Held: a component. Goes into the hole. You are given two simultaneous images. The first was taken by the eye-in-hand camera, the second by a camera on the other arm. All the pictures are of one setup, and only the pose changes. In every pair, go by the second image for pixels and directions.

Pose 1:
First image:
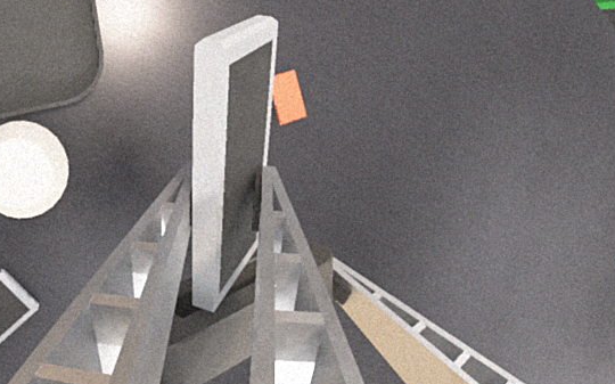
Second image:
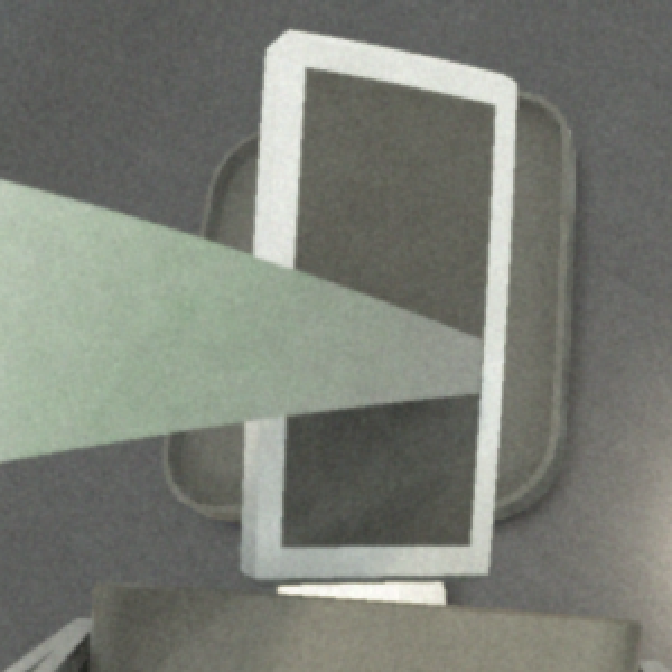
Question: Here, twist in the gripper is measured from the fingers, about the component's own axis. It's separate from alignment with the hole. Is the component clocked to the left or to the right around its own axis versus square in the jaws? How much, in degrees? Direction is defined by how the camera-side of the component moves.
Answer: left, 19 degrees
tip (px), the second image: (367, 581)
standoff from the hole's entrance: 0.2 cm

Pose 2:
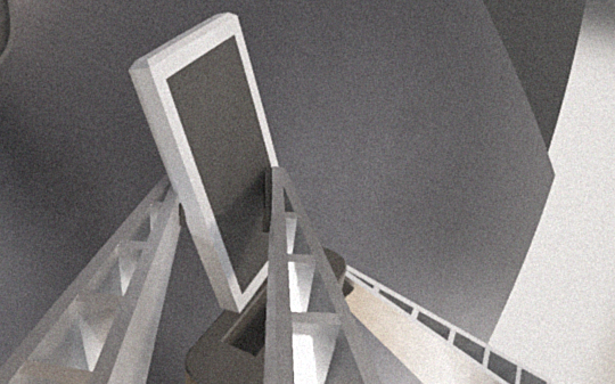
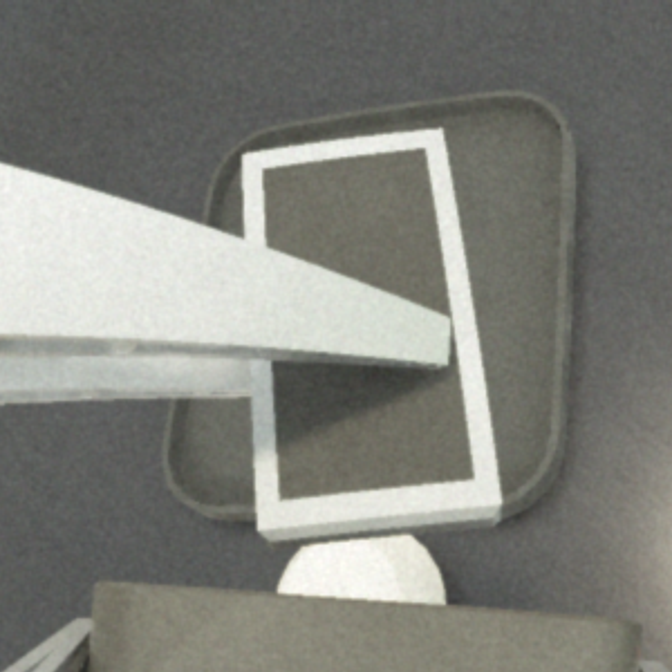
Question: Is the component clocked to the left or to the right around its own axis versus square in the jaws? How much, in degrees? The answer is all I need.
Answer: left, 29 degrees
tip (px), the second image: (381, 533)
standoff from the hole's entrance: 0.9 cm

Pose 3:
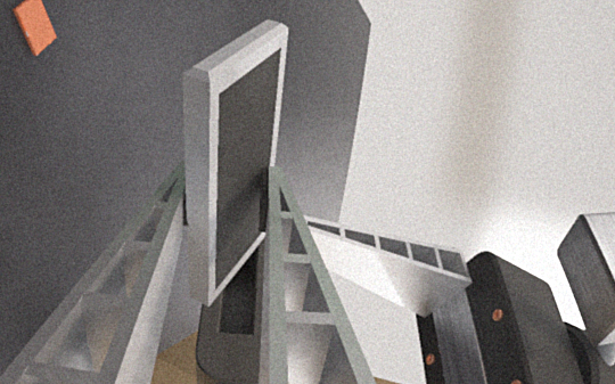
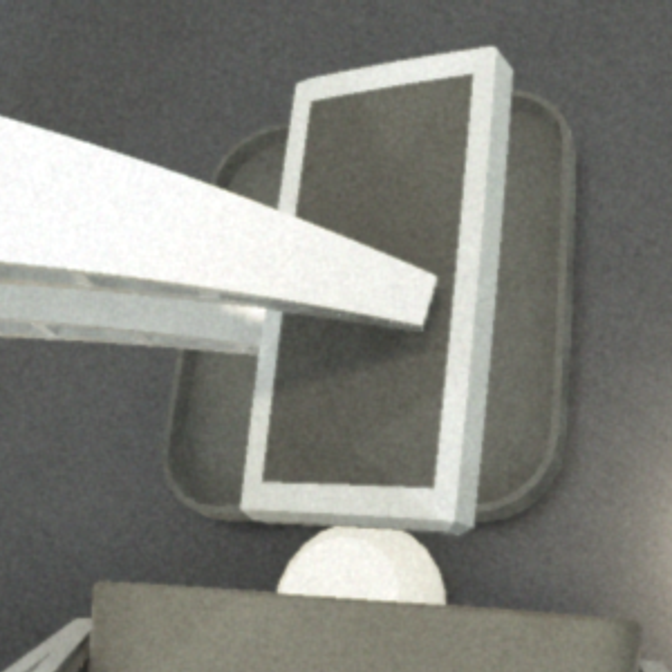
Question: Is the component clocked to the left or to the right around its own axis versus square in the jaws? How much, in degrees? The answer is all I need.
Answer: left, 27 degrees
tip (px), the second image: (351, 526)
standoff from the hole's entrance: 0.9 cm

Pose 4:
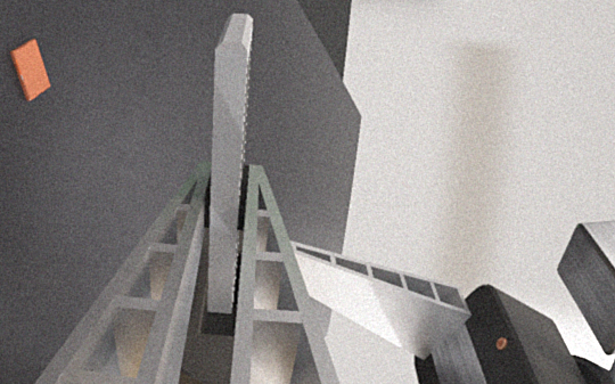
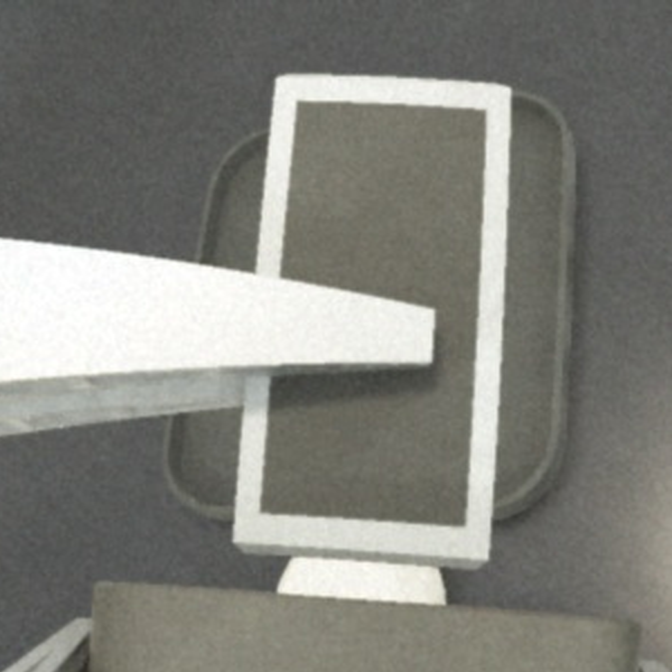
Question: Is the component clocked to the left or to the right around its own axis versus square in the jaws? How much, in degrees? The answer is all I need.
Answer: 0 degrees
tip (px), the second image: (360, 561)
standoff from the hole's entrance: 0.5 cm
